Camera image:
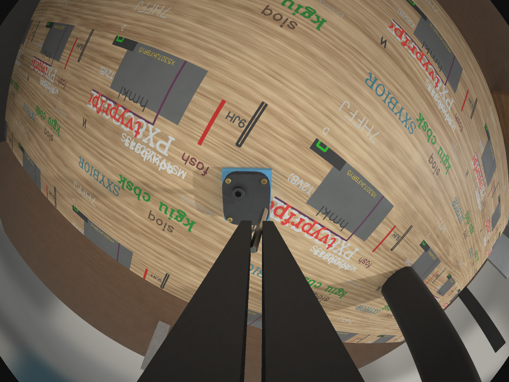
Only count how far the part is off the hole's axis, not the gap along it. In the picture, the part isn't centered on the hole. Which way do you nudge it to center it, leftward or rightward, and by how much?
Leftward, 22 mm

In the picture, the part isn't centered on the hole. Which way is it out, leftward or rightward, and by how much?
Rightward, 22 mm

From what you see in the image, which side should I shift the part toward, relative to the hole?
The left

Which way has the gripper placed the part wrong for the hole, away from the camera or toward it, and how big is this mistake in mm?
Away from the camera, 7 mm.

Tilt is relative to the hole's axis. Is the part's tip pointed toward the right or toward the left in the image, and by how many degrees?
Toward the right, 9°

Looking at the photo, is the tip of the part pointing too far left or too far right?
It's pointing too far right.

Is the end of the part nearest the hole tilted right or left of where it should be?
right
